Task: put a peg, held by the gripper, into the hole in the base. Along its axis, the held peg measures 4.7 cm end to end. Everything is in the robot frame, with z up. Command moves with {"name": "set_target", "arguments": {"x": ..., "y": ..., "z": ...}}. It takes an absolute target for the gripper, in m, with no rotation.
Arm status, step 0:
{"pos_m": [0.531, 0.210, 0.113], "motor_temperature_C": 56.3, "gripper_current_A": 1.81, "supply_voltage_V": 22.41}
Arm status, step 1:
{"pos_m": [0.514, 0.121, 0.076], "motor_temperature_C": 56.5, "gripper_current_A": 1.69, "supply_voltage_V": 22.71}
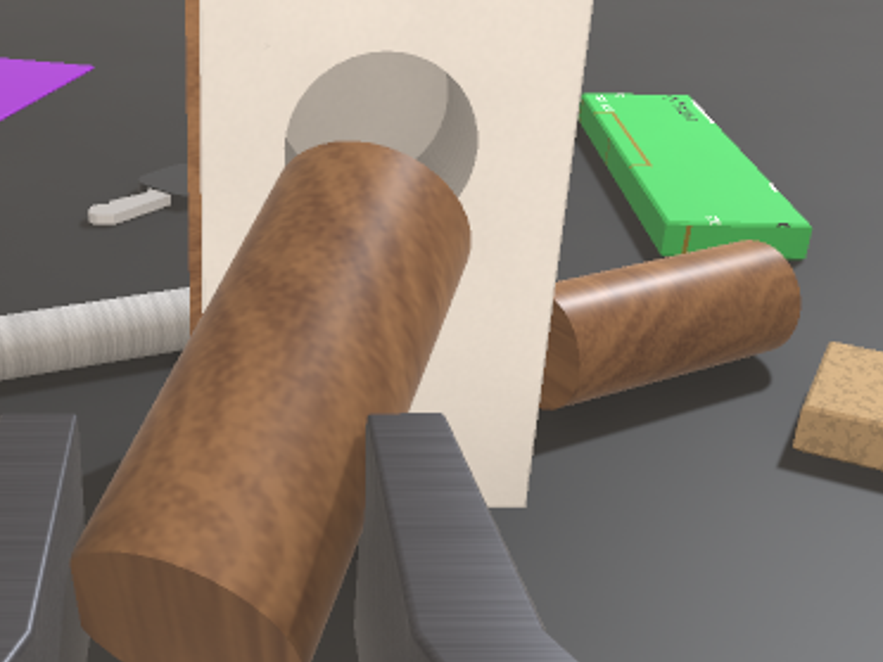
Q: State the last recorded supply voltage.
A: 22.71 V
